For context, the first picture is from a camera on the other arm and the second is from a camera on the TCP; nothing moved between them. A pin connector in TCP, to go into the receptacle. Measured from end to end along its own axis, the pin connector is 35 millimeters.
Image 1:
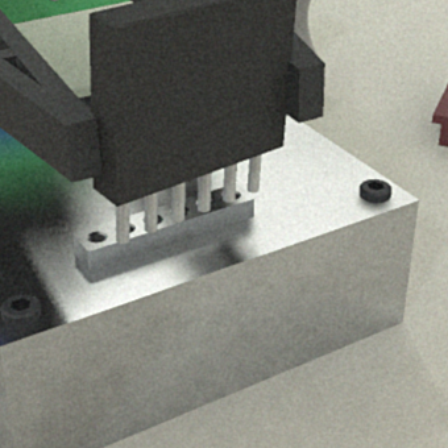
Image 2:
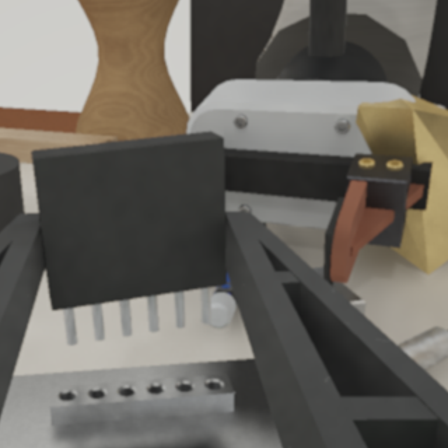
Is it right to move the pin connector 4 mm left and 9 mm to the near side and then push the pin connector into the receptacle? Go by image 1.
No. That move goes the wrong way. Tilt the pin connector's tail end 2° left, pivoting on its leading end. Twist it 7° clockwise, as seen from its tail end. Move the pin connector 4 mm left and 9 mm to the far side. Then push it straight in.
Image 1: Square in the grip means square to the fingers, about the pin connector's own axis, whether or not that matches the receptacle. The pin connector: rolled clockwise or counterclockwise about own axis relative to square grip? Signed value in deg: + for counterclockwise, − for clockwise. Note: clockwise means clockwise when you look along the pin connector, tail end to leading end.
12
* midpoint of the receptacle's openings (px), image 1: (166, 215)
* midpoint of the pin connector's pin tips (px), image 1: (190, 213)
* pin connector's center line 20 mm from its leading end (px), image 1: (195, 96)
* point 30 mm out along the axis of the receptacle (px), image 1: (162, 46)
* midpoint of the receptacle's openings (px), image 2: (141, 389)
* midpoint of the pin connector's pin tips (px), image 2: (140, 332)
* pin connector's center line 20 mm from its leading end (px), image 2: (133, 229)
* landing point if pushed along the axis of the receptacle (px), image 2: (141, 359)
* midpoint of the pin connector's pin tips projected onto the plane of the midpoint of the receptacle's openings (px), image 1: (191, 245)
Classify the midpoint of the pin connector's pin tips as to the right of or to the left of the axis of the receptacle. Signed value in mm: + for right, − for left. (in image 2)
0
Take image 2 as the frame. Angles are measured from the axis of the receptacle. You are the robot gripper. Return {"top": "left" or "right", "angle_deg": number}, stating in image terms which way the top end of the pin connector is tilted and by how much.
{"top": "left", "angle_deg": 2}
